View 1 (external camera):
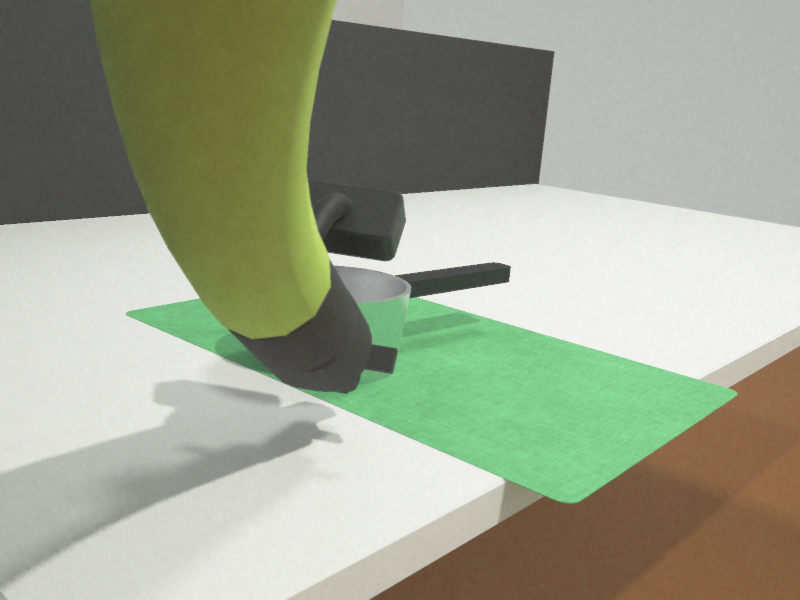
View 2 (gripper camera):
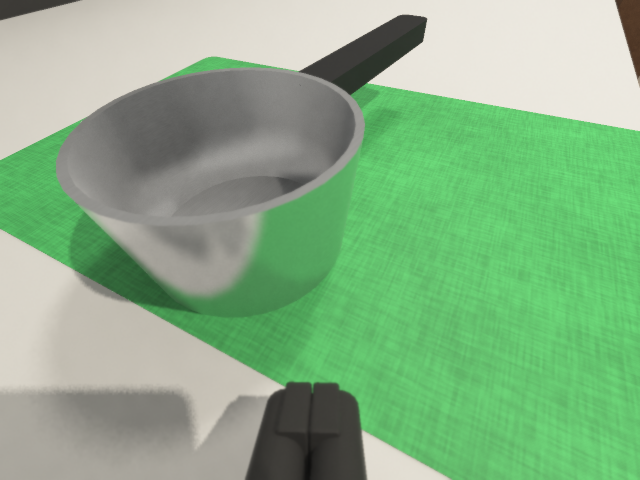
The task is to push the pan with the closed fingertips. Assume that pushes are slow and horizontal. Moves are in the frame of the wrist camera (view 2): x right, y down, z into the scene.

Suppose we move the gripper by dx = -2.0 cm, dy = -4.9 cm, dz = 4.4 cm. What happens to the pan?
It slides along with almost no turn.

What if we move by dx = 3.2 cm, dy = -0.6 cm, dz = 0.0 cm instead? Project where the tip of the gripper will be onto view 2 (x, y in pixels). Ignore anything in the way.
[429, 396]

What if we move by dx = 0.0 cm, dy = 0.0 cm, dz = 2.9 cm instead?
[314, 373]

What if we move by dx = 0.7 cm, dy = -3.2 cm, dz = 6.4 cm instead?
[329, 275]

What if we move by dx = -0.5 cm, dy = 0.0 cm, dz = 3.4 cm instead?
[301, 368]

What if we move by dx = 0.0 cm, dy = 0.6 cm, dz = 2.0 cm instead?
[314, 402]

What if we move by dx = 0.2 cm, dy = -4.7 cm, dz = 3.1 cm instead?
[319, 244]

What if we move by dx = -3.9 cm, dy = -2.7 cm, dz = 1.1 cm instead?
[188, 311]

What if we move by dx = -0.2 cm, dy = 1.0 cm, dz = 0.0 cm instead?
[305, 456]
